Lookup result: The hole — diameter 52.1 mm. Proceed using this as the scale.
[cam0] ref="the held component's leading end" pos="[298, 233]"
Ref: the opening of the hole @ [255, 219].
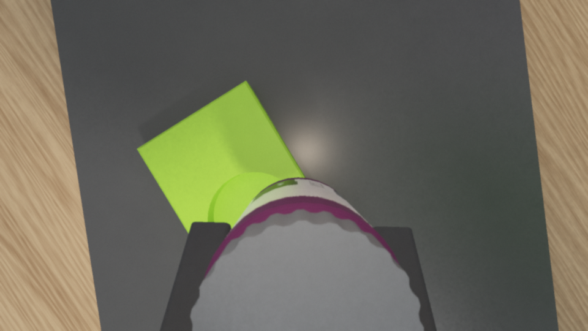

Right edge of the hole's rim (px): [302, 220]
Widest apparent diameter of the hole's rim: 96 px
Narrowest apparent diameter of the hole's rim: 94 px
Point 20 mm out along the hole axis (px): [248, 227]
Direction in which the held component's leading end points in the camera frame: [-0.01, -0.06, 1.00]
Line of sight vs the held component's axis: 13.8°
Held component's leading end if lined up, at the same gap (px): [239, 238]
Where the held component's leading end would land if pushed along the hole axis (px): [301, 216]

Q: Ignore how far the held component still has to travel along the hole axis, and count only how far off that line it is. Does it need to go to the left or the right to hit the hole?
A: left

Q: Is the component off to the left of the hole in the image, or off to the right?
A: It's off to the right.

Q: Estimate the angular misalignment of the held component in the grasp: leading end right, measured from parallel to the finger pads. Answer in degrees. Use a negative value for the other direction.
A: -1.8

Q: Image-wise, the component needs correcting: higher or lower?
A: Lower

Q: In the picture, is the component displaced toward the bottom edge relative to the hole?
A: No

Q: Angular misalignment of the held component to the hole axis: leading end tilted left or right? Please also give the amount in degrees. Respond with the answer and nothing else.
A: Left, 3.0°

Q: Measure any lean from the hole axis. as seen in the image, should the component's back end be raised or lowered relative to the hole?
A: it should be raised.

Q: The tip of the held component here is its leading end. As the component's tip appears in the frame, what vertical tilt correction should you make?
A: Tip tilted down
